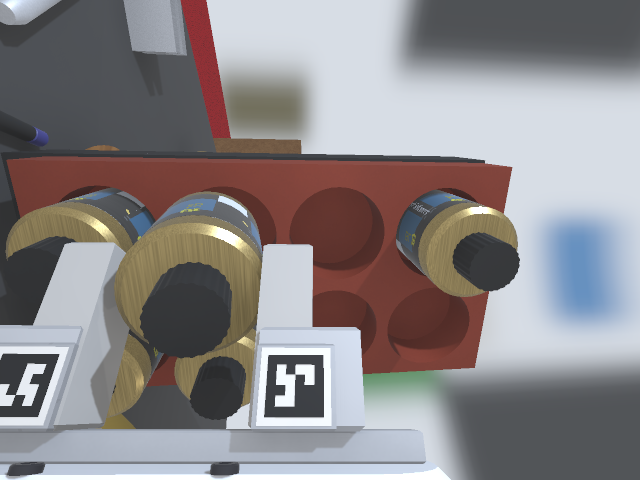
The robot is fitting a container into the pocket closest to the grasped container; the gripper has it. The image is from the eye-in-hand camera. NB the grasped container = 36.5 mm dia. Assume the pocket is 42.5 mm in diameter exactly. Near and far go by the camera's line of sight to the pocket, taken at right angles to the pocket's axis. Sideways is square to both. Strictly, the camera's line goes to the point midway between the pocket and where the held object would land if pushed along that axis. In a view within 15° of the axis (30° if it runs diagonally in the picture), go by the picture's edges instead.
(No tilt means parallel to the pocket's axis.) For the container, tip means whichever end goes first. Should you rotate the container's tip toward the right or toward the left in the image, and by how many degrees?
Toward the right, 6°
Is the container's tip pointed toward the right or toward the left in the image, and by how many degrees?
Toward the left, 6°
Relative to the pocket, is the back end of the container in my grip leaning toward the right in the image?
Yes
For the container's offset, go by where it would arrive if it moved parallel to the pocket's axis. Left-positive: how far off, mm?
4.8 mm
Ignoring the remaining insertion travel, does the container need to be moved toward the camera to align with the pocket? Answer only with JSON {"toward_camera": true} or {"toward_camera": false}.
{"toward_camera": false}
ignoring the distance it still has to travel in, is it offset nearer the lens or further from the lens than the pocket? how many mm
nearer the lens, 0.8 mm
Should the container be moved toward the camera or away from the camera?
away from the camera
